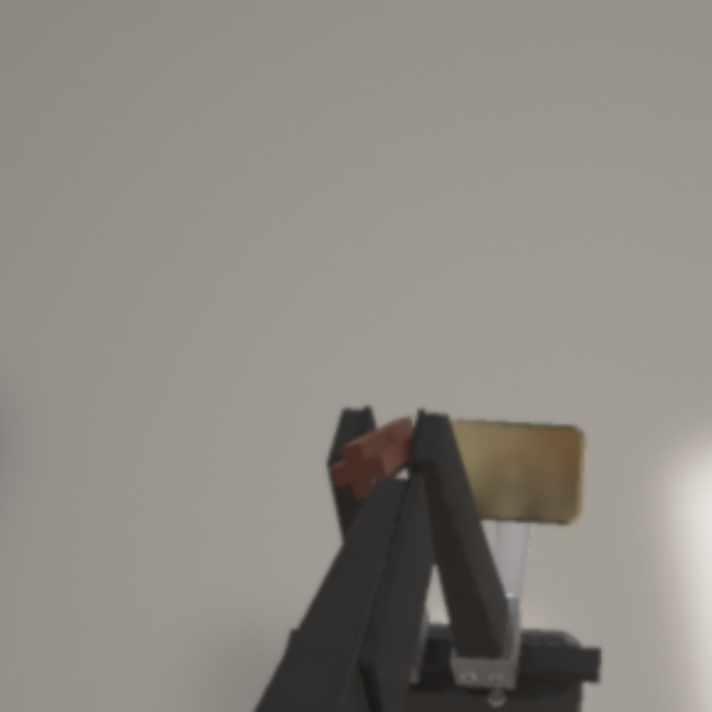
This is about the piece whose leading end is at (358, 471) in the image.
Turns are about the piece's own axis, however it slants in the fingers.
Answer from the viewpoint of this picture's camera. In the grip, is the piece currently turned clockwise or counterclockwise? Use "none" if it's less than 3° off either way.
counterclockwise
